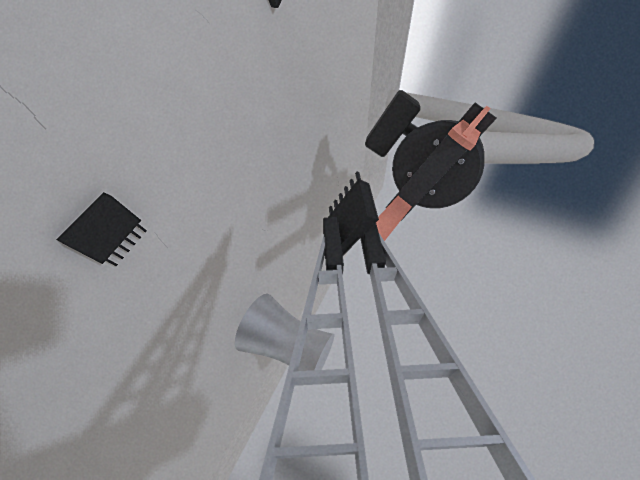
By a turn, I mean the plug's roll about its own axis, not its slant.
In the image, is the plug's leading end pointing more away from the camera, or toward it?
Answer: Away
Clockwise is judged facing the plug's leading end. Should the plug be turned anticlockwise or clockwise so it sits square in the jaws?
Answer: Clockwise
